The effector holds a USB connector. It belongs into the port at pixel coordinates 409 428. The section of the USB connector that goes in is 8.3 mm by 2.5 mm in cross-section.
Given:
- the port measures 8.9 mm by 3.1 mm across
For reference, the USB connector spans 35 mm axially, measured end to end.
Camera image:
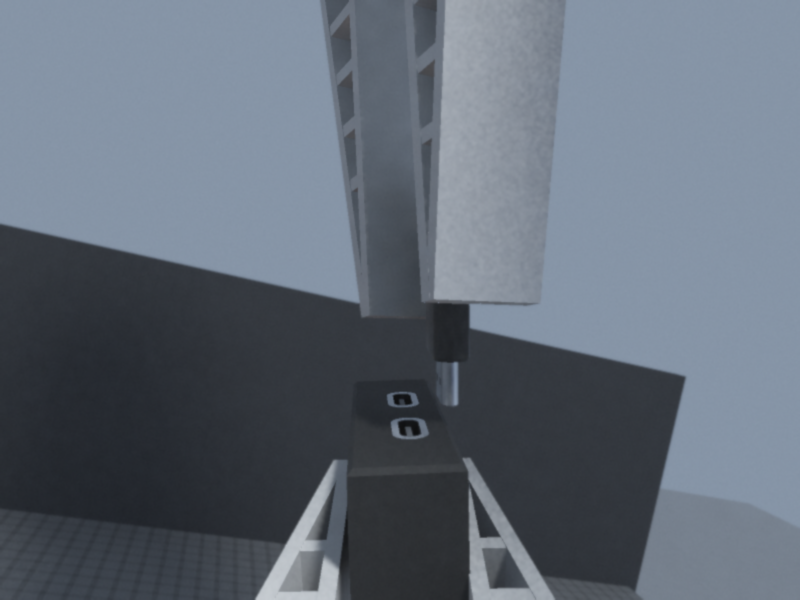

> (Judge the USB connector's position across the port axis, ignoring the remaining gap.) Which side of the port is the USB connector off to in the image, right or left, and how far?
Right, 6 mm
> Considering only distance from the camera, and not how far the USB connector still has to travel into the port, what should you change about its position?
Move it closer to the camera
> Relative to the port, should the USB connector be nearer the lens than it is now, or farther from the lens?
Nearer
